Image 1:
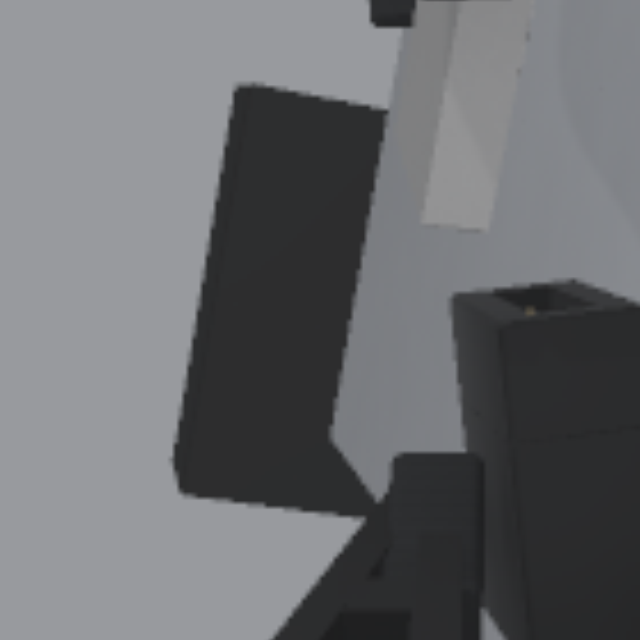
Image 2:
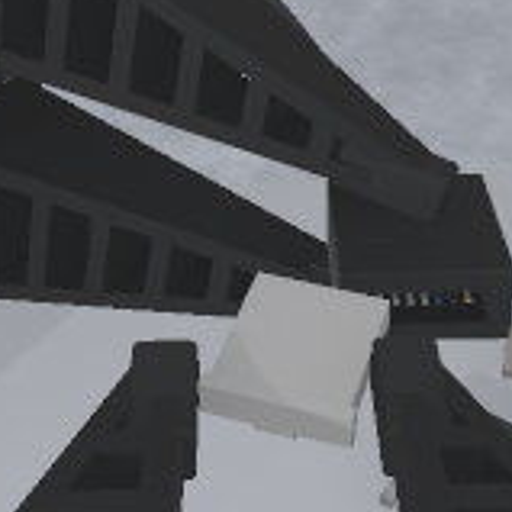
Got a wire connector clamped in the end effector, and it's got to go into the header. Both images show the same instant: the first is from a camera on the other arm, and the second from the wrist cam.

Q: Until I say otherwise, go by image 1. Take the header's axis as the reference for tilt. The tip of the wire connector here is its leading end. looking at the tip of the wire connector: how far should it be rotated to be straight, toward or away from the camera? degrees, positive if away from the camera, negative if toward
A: -18.2°

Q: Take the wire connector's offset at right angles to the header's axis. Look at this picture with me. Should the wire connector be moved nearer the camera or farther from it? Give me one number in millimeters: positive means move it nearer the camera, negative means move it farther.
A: -16 mm

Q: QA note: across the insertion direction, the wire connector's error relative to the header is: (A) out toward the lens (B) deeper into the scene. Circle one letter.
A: A

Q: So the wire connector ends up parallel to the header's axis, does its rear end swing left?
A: Yes

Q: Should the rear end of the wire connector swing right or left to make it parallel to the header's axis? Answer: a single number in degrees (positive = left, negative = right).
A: 15.6

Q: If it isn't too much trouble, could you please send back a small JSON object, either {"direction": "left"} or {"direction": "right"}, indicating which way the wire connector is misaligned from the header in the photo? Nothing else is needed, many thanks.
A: {"direction": "left"}

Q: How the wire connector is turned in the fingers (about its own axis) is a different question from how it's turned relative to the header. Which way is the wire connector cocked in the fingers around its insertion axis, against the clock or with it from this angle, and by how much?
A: Against the clock, 2.4°
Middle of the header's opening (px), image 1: (541, 298)
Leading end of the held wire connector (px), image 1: (438, 183)
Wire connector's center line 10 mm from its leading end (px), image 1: (462, 45)
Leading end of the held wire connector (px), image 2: (323, 296)
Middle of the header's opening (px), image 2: (426, 308)
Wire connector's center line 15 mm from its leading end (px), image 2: (286, 385)
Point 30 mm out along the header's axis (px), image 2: (459, 453)
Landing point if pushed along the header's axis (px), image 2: (319, 252)
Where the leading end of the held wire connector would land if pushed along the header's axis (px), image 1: (454, 333)

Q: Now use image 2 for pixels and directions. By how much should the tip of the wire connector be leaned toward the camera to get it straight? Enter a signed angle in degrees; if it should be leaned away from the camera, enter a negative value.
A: -9.4°

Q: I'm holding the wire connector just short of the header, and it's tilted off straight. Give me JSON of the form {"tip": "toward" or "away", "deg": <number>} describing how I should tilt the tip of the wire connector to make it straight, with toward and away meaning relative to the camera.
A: {"tip": "away", "deg": 9.4}
